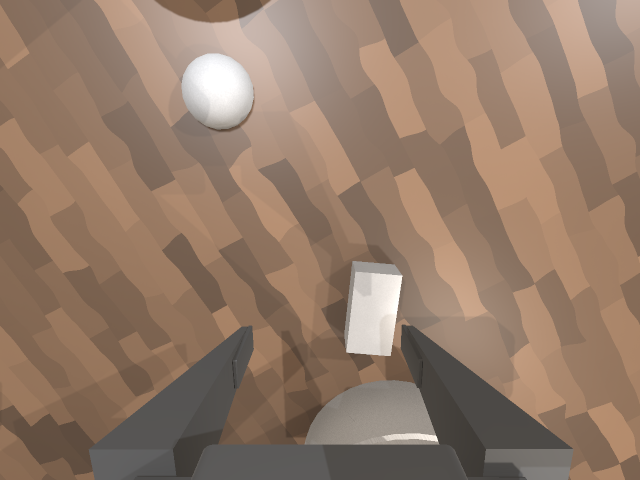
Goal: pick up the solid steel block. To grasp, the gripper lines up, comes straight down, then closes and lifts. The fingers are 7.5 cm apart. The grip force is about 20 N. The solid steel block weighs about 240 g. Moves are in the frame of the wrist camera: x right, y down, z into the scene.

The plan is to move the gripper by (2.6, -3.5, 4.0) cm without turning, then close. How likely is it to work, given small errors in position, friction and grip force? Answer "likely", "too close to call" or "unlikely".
likely

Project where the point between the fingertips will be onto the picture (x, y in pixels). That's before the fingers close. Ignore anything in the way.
(367, 262)

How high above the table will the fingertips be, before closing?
0.4 cm
